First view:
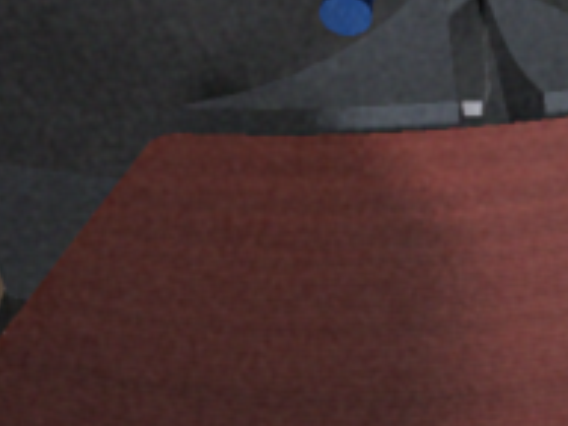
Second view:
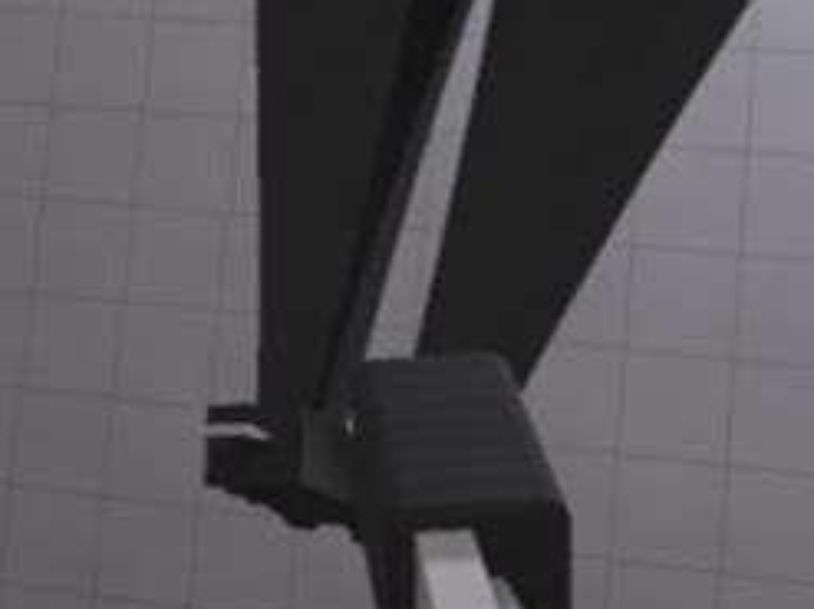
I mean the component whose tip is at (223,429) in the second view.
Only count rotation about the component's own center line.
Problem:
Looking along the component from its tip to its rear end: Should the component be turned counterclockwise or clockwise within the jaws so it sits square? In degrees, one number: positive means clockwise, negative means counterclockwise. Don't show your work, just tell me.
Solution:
10.1
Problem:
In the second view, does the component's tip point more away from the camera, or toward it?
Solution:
toward
